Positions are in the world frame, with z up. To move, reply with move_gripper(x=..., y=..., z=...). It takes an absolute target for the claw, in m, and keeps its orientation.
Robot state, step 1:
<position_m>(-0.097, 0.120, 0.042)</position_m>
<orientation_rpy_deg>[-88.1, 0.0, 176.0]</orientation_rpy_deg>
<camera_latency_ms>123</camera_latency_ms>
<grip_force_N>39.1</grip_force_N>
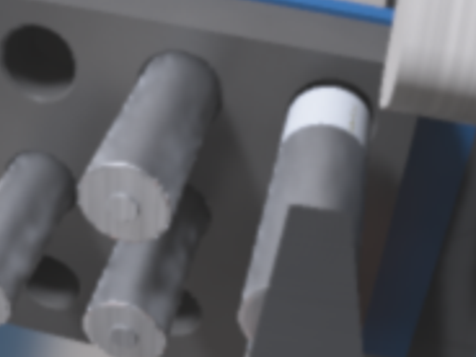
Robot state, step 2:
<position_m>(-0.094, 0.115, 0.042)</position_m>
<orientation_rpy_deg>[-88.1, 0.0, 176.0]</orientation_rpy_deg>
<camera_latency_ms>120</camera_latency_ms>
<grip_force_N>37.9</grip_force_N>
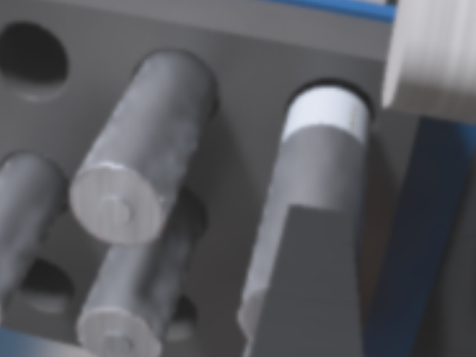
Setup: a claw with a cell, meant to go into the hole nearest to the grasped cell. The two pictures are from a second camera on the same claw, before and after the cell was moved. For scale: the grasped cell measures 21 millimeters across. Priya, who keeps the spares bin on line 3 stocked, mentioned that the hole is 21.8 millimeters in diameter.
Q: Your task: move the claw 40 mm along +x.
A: move_gripper(x=-0.054, y=0.115, z=0.042)

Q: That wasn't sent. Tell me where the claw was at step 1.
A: (-0.097, 0.120, 0.042)
